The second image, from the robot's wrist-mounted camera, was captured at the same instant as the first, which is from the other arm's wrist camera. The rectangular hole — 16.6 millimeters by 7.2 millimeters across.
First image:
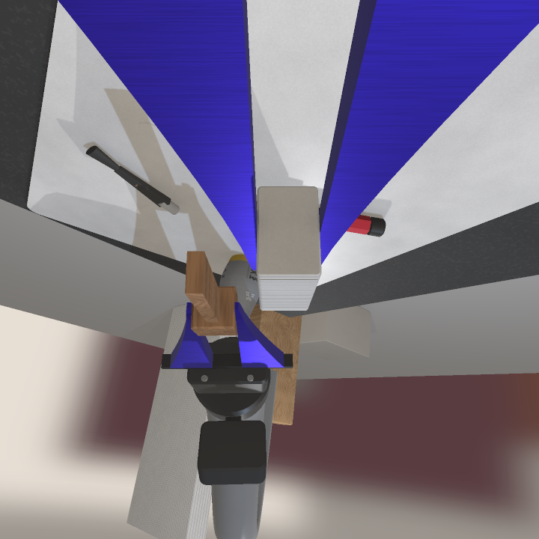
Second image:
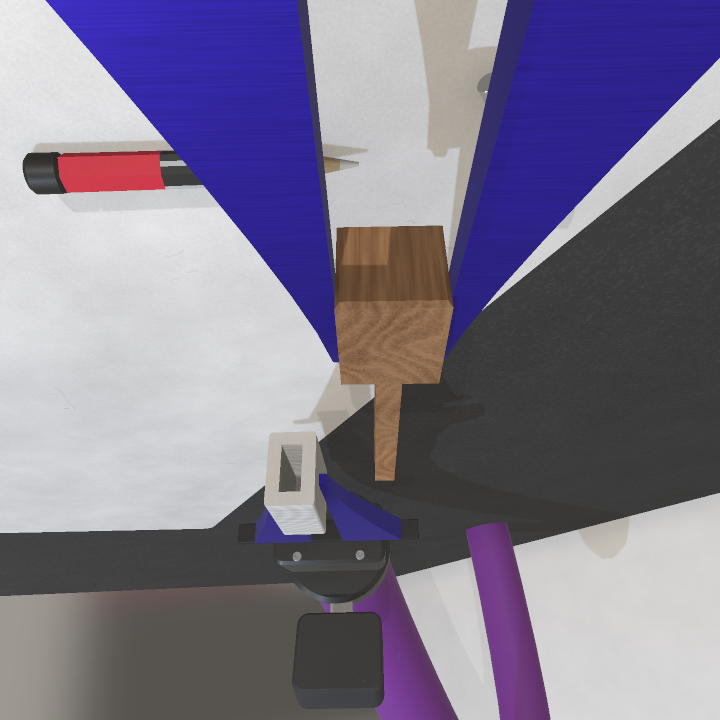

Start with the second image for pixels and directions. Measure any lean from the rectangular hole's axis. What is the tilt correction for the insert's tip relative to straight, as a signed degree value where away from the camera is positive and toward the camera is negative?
+2.2°

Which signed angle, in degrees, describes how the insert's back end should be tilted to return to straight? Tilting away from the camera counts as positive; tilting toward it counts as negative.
-2.2°

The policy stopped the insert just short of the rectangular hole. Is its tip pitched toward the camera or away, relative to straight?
Its tip is pitched toward the camera.

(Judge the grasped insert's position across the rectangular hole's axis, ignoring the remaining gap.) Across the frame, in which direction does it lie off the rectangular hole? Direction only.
right

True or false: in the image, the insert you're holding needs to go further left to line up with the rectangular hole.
True

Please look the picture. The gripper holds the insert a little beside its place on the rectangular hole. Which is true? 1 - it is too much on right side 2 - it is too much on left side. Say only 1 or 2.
1

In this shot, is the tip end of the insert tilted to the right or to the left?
It's tilted to the left.
